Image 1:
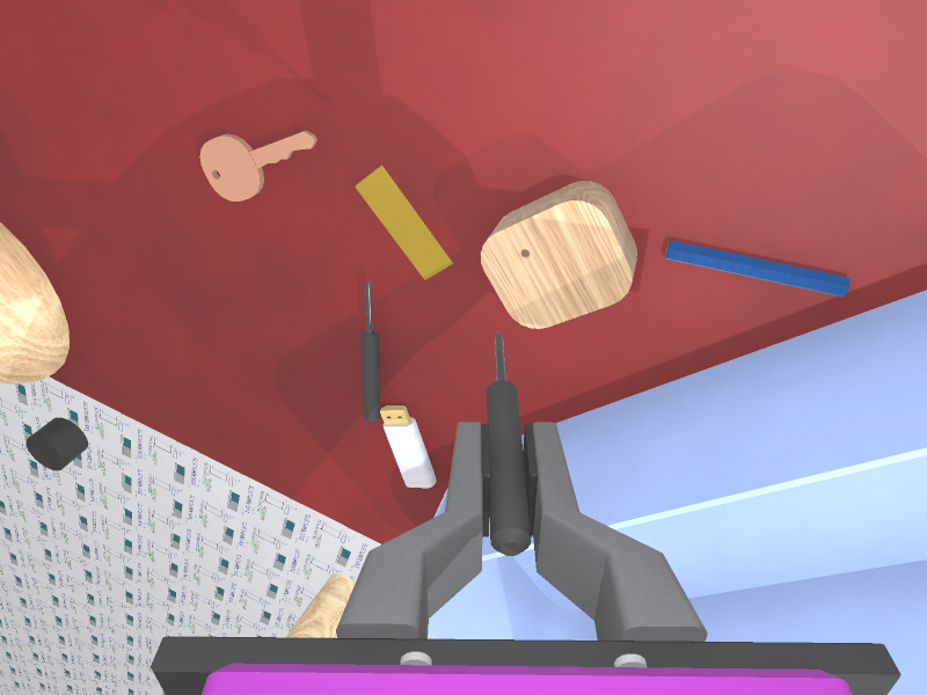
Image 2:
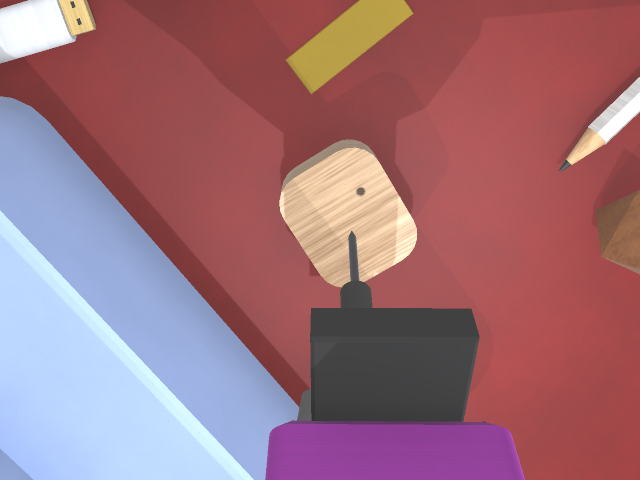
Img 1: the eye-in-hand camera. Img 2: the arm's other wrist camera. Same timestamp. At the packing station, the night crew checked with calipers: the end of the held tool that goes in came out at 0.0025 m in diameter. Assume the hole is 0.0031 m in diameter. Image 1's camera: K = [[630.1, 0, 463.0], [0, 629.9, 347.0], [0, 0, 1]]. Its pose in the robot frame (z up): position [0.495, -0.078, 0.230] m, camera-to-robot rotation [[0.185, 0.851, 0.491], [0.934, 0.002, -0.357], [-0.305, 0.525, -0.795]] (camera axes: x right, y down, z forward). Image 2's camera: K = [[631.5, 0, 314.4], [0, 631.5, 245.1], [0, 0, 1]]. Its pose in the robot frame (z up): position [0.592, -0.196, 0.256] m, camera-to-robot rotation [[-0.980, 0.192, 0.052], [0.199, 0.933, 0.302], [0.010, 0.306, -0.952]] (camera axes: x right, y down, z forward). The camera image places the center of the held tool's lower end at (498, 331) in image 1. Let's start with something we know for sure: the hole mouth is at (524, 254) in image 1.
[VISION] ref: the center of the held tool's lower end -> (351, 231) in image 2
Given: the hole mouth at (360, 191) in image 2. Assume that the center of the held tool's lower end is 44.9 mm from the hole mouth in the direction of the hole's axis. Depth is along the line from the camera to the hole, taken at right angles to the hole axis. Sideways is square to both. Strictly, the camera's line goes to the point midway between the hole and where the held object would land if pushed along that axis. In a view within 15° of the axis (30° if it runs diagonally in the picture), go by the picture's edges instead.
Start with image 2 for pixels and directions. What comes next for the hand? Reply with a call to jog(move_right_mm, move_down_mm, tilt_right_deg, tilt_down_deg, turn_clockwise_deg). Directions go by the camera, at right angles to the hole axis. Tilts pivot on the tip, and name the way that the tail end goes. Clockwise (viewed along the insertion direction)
jog(6.3, -2.4, 1, -17, 0)
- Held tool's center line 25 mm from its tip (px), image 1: (501, 380)
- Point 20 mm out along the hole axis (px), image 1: (511, 277)
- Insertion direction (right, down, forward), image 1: [0.30, -0.52, 0.80]
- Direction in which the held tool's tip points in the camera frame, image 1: [0.01, -0.57, 0.82]
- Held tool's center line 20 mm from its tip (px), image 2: (354, 269)
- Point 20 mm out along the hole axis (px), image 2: (365, 204)
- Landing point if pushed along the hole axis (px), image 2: (344, 197)
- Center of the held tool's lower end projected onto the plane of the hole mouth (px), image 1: (529, 270)
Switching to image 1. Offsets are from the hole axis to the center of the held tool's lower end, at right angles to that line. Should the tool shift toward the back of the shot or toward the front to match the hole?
Toward the front
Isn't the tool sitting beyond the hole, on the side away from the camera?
Yes
